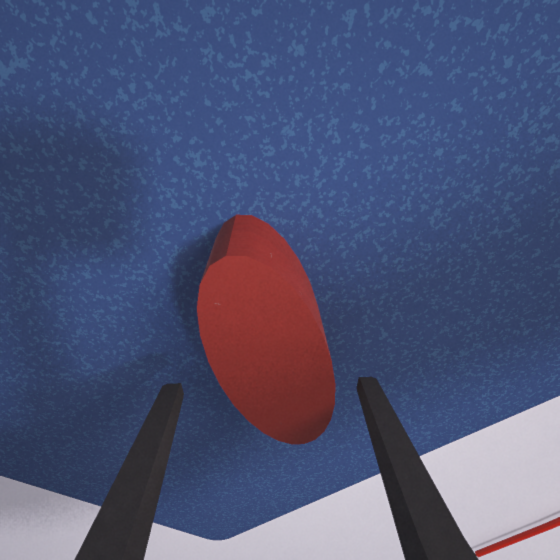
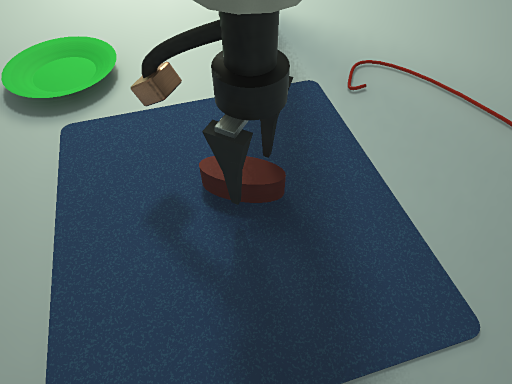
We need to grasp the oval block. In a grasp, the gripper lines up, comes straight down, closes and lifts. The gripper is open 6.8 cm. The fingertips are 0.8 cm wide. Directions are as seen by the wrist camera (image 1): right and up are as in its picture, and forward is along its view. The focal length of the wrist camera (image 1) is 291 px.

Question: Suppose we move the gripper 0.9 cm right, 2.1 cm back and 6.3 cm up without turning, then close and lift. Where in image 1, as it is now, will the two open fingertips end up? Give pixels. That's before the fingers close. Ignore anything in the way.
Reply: (188, 212) and (403, 209)

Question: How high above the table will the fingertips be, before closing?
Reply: 1.1 cm

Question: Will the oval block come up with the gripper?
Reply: No.
